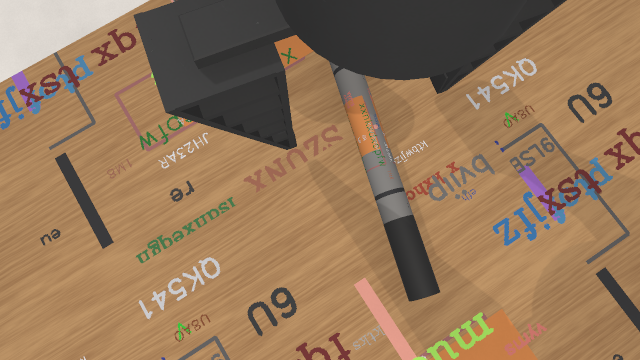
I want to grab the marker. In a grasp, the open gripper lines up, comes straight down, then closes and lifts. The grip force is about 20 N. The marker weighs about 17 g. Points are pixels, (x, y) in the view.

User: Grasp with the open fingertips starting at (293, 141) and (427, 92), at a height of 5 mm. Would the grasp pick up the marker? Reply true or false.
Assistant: true
